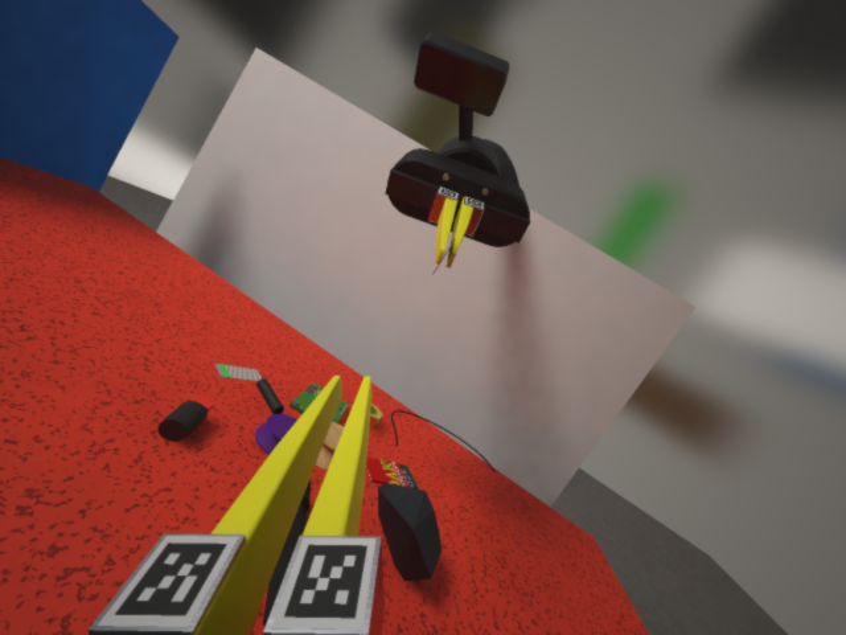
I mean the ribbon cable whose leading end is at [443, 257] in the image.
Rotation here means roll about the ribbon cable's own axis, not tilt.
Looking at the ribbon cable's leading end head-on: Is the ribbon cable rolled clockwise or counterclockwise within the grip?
Clockwise
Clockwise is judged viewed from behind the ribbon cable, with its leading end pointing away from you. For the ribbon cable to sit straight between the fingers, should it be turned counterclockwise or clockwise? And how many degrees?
Clockwise, 13°
